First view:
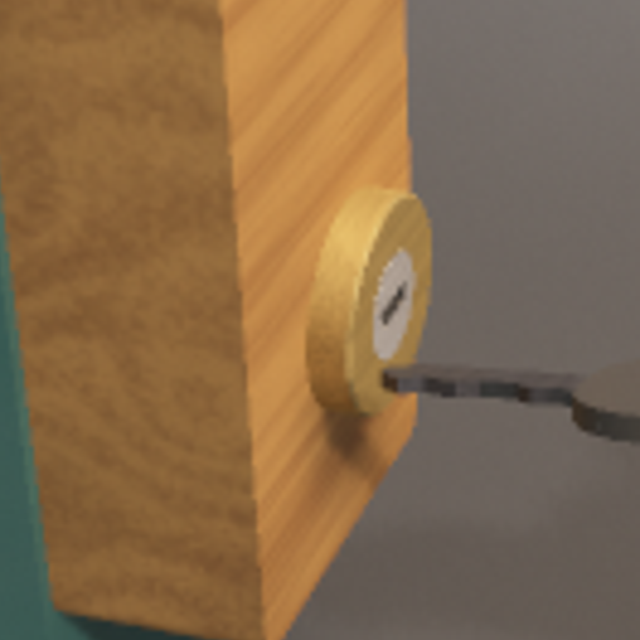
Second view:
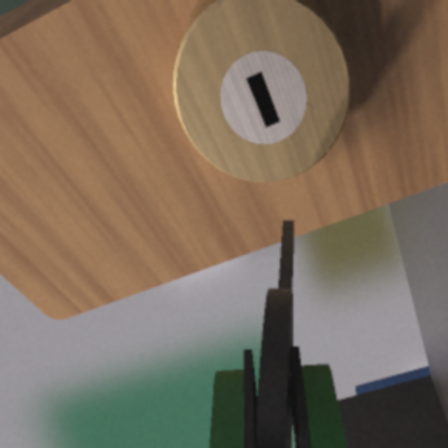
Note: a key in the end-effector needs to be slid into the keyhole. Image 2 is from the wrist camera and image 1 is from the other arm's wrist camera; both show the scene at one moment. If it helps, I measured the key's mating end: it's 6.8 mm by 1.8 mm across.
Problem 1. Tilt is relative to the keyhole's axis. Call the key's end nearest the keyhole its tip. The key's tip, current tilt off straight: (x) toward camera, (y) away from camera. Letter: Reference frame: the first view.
y
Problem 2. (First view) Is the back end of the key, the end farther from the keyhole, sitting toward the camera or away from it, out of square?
Toward the camera
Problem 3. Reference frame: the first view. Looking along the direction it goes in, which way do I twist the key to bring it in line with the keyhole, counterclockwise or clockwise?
Twist it 20° counterclockwise.
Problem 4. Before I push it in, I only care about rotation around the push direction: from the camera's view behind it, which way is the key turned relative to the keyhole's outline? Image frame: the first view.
Clockwise
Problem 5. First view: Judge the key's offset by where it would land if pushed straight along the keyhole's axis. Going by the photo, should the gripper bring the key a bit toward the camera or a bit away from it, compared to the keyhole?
A bit away from the camera, 16 mm.
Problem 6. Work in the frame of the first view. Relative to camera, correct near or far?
Far
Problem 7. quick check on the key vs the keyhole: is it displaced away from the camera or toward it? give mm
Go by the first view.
toward the camera, 16 mm
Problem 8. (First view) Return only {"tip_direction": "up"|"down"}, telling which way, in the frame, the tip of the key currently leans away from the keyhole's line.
{"tip_direction": "down"}
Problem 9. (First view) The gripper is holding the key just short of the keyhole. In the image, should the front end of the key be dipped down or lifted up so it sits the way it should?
up
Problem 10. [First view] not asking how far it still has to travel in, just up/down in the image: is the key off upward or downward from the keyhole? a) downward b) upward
a
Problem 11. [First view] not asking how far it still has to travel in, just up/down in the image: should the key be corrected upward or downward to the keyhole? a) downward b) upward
b
